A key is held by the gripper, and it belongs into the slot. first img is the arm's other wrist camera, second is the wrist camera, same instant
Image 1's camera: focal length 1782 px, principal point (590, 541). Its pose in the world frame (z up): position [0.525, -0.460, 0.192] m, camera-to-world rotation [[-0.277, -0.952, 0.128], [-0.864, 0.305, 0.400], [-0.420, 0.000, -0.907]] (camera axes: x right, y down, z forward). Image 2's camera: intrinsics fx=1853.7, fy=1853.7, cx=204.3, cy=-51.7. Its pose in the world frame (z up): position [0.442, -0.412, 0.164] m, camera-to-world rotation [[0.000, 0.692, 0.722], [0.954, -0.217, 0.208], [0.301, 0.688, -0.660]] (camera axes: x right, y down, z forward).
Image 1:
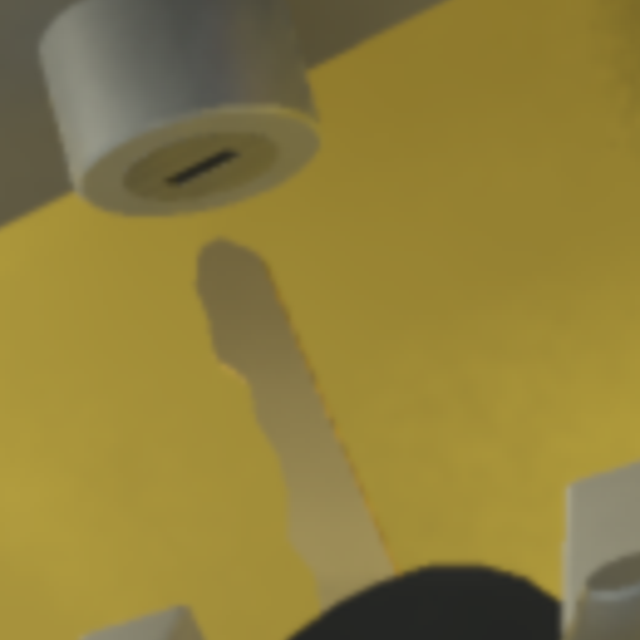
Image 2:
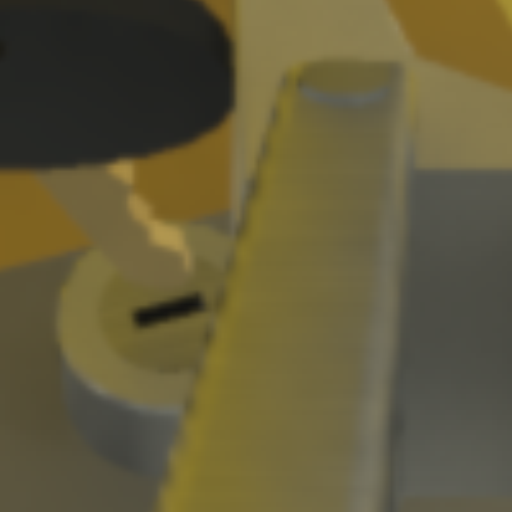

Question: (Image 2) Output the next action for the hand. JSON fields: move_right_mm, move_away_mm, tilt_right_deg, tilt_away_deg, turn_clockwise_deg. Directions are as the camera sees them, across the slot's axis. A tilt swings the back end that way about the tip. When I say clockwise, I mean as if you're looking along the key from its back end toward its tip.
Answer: {"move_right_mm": -0.3, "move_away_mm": 1.3, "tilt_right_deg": 12, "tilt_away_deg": 18, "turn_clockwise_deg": -18}
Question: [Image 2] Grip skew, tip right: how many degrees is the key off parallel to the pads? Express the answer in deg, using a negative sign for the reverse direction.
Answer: 10.9
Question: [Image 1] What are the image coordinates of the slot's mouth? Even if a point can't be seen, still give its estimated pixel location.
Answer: (201, 167)
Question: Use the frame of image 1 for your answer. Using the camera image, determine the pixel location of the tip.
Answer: (215, 248)
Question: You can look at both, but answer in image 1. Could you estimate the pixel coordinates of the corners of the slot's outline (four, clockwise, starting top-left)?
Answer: (161, 180), (226, 148), (242, 153), (178, 185)
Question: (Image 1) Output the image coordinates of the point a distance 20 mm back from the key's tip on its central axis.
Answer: (300, 454)
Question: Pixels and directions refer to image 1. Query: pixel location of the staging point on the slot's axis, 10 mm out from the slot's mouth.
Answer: (234, 288)
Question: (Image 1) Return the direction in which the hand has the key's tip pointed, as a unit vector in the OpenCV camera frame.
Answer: [-0.40, -0.80, 0.45]
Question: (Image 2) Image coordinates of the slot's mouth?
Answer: (168, 310)
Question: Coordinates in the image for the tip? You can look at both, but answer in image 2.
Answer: (171, 277)
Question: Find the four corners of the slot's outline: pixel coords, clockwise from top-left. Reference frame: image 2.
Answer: (129, 310), (200, 291), (207, 311), (136, 330)
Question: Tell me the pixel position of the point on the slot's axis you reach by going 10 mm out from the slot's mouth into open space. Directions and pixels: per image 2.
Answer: (167, 243)
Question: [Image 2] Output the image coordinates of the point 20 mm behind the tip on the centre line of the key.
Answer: (114, 205)
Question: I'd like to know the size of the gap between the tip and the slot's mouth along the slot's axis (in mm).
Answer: 7
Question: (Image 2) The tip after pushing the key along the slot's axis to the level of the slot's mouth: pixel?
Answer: (172, 323)
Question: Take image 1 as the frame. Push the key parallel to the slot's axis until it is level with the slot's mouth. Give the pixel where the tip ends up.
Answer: (192, 163)
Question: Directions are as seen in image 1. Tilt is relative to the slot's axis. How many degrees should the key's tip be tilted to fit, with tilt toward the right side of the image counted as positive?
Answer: 5.9°
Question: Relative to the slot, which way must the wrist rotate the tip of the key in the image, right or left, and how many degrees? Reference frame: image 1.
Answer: Right, 5.9 degrees
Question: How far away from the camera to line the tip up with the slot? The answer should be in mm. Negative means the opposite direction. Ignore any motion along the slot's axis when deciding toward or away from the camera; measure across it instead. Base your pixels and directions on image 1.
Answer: 1
